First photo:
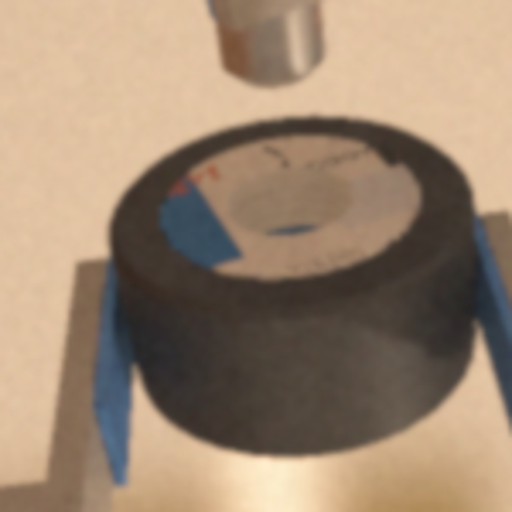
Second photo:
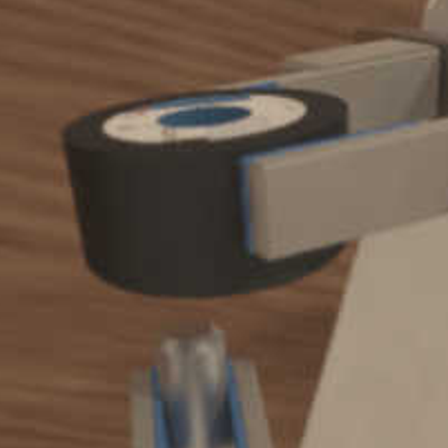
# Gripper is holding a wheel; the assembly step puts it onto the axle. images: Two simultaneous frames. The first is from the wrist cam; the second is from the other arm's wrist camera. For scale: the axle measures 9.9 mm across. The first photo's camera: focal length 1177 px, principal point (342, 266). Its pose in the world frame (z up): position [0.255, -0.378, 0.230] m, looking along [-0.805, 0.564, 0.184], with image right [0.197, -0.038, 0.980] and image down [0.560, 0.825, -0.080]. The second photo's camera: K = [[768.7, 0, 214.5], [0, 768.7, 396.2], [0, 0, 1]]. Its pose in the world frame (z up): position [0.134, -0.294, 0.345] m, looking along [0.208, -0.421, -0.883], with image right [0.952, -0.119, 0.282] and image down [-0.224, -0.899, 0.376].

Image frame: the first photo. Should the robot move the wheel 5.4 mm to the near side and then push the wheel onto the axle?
No. That move goes the wrong way. Shift the wheel 5.4 mm to the far side. Then guide it straight on.
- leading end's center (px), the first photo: (289, 200)
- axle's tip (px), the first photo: (274, 71)
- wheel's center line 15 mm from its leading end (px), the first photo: (304, 322)
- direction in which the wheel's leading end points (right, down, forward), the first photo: [-0.07, -0.81, -0.58]
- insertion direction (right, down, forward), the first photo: [-0.07, -0.81, -0.58]
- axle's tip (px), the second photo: (187, 329)
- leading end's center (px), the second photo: (215, 246)
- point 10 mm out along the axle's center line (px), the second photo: (179, 261)
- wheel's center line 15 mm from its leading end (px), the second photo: (205, 132)
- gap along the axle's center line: 10.9 mm
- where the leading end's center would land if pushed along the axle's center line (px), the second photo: (222, 319)
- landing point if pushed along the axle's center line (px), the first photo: (277, 97)

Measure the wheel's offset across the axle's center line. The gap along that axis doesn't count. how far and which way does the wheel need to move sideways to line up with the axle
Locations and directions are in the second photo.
5.1 mm left

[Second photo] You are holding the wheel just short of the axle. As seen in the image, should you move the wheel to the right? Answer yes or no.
No
